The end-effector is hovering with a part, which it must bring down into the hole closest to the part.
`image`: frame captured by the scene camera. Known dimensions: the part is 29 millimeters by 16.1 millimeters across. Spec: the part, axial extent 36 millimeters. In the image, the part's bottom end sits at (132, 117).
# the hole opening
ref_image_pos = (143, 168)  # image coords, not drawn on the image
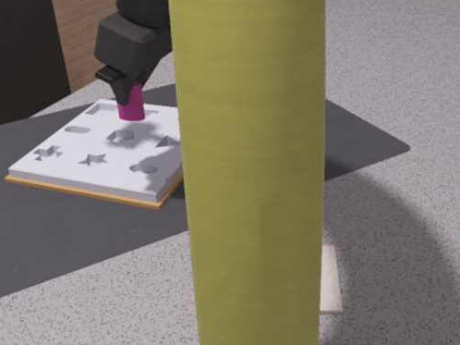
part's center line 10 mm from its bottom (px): (130, 108)
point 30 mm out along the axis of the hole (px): (139, 143)
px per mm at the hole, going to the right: 1.0
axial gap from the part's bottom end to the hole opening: 61 mm
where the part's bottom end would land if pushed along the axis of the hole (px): (140, 169)
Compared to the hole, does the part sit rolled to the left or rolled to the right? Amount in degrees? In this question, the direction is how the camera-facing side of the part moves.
2° left
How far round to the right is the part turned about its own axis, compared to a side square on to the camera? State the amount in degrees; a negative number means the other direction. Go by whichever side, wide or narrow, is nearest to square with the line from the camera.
-35
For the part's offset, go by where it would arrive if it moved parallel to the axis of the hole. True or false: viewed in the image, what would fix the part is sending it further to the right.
True
